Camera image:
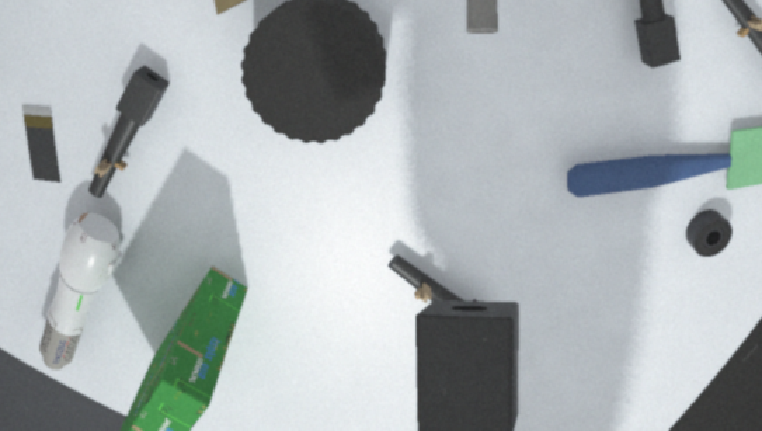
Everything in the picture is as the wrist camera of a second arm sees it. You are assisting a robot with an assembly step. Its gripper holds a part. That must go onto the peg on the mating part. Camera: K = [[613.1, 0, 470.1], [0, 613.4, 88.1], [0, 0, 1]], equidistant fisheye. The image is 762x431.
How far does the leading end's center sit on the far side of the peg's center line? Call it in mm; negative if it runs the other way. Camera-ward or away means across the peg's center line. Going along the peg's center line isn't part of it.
-3

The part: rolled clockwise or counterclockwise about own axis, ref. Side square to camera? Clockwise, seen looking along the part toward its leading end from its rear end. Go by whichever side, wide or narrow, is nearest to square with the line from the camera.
counterclockwise

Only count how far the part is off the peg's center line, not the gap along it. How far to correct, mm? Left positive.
-2 mm

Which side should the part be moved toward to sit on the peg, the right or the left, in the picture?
right

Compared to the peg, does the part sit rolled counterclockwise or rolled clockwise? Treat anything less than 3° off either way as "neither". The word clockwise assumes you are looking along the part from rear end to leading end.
counterclockwise

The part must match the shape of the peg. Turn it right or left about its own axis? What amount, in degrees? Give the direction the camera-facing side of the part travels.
right, 8°
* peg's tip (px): (482, 31)
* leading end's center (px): (469, 308)
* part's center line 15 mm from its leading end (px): (469, 400)
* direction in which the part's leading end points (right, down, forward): [0.00, -0.99, 0.16]
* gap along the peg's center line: 43 mm
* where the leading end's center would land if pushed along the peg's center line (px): (468, 26)
